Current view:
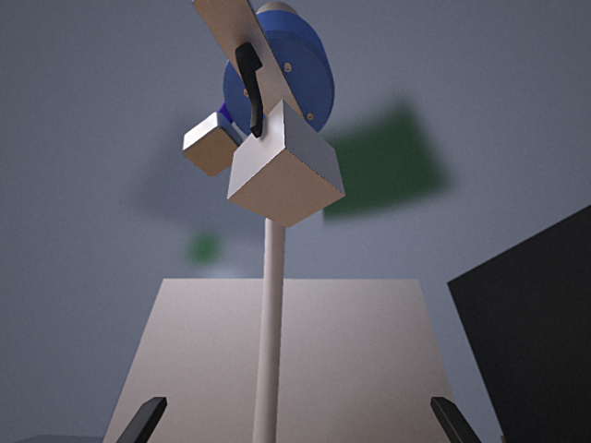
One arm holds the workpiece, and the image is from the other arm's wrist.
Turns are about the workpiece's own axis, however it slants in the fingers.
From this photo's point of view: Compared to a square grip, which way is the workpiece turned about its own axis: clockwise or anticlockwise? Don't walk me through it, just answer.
Anticlockwise
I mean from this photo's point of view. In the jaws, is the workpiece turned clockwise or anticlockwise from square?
Anticlockwise
